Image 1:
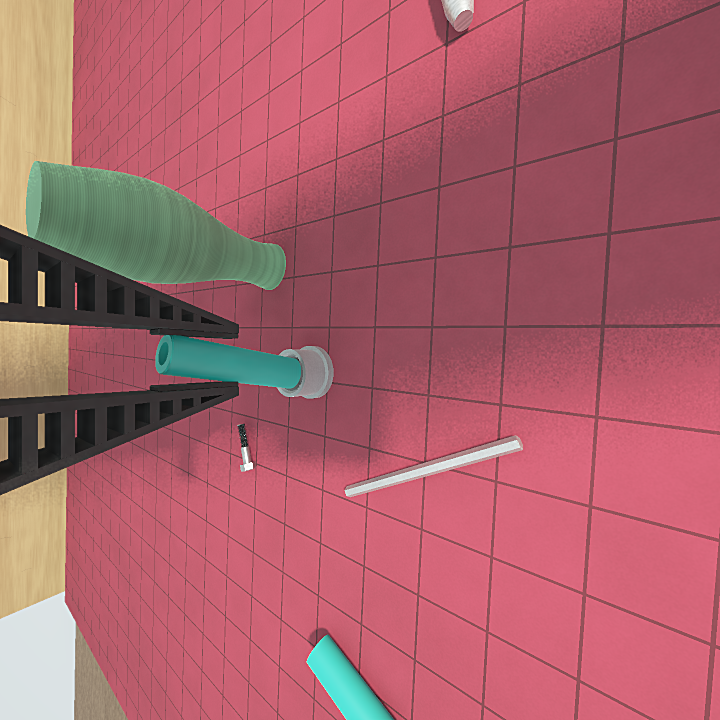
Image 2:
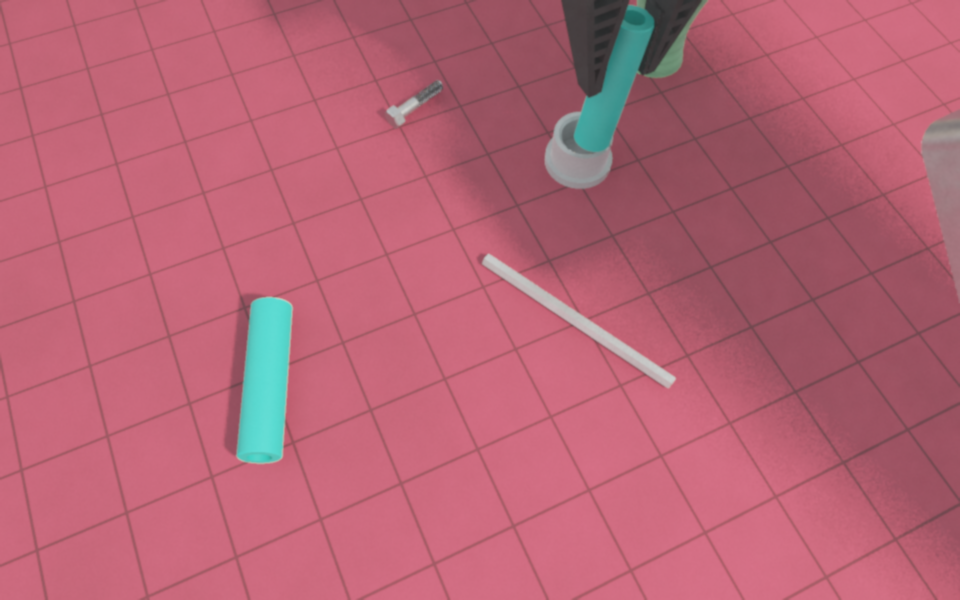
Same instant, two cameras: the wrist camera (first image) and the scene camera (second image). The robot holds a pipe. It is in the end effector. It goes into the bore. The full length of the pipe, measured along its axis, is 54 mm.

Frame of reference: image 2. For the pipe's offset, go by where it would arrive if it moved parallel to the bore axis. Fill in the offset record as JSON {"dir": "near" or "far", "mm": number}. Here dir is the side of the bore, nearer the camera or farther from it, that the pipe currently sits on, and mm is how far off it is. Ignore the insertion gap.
{"dir": "near", "mm": 3.8}

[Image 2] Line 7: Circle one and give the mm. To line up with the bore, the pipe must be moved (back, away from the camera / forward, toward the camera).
Back, away from the camera, 3.8 mm

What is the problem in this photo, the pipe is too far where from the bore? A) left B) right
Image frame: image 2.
B

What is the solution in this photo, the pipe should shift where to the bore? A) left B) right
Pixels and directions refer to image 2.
A

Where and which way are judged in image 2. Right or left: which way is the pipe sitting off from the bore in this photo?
right

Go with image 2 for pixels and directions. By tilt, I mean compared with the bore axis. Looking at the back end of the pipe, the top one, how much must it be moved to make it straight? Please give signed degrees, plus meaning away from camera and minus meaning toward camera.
-8°

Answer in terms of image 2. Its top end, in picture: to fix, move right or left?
left

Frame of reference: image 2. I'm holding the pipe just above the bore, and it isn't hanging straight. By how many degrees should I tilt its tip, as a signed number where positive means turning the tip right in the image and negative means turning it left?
5°
